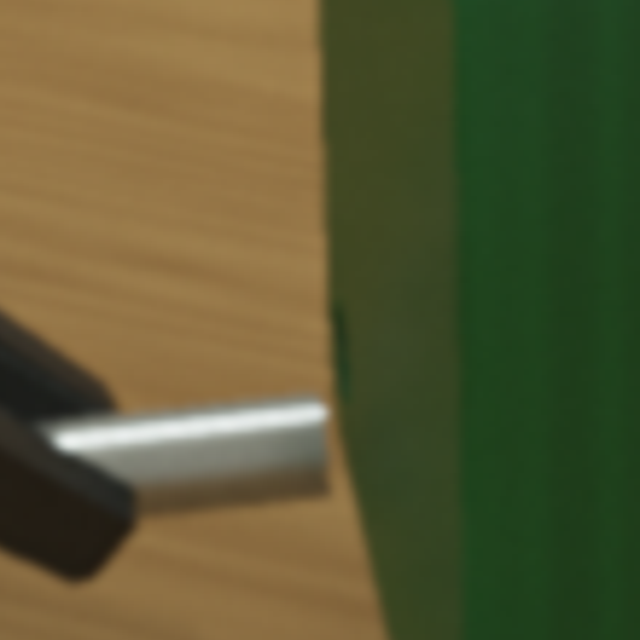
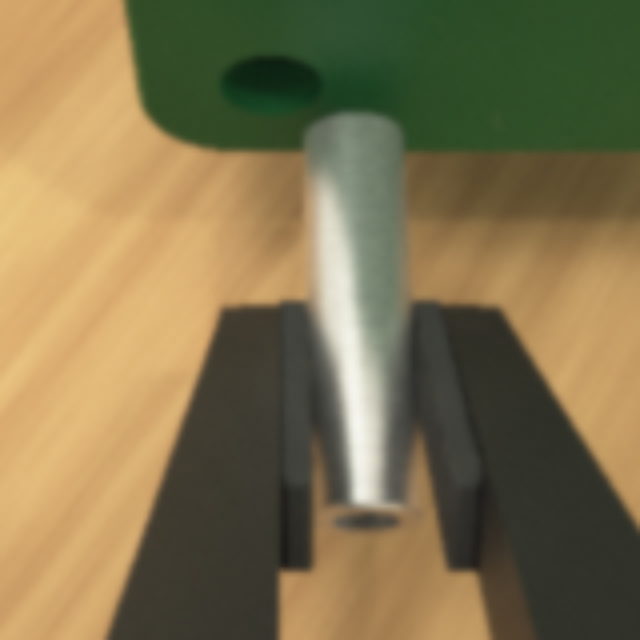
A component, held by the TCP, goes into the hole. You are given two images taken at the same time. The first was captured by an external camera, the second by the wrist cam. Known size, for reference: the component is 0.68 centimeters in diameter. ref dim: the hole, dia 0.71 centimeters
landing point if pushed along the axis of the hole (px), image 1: (353, 443)
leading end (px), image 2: (353, 138)
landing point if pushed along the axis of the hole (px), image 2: (352, 115)
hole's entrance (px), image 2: (271, 86)
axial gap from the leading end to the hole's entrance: 0.002 m
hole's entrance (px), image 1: (341, 352)
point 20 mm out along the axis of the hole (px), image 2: (270, 362)
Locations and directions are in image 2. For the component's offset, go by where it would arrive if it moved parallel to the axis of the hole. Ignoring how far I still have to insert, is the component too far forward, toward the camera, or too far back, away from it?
It's too far back.
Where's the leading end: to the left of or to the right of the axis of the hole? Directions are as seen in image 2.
right
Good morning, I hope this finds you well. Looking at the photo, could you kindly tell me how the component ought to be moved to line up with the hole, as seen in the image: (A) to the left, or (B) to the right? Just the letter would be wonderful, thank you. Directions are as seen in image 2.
A
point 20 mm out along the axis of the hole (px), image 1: (31, 376)
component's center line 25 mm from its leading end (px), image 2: (365, 501)
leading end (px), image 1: (323, 446)
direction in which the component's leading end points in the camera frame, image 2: [0.00, -0.86, 0.52]
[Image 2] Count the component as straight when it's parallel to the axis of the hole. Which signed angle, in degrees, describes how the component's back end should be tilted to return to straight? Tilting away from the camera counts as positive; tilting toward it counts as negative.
-2°
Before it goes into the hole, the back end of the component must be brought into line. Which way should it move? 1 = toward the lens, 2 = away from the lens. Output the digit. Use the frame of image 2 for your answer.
1
